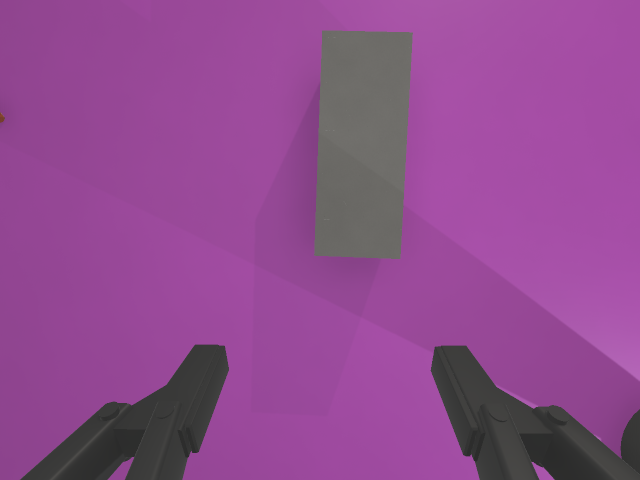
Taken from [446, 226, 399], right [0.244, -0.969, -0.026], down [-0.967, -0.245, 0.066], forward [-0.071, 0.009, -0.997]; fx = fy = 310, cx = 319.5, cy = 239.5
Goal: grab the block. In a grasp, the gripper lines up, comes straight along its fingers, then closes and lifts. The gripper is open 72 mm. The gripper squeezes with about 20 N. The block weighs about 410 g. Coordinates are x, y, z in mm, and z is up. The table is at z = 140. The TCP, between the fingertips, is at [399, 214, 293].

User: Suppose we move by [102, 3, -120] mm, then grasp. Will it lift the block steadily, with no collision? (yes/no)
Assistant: yes
